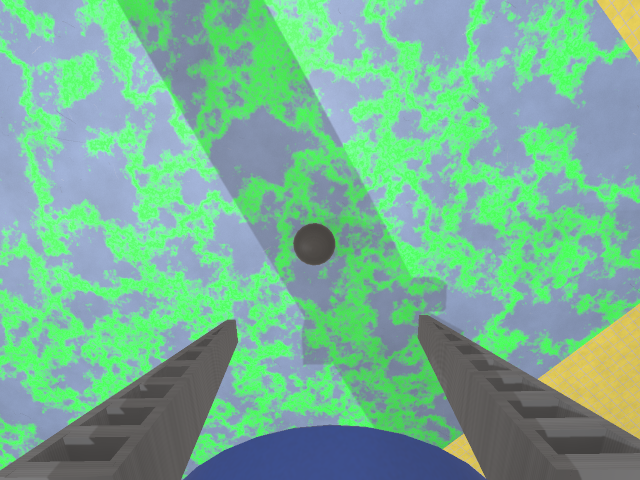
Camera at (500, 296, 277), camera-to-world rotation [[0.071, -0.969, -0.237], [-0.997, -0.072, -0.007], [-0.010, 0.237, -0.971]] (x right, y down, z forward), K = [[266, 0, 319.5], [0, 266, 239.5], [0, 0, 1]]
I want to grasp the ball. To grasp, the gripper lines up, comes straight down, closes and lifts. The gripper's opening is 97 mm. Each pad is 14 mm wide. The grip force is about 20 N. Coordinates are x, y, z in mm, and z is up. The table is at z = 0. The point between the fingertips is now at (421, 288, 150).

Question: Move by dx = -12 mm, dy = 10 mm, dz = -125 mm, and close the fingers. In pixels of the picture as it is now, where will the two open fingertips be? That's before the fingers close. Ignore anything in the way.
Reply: (266, 270) and (362, 267)

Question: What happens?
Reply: A finger catches its edge, and pushes it aside.
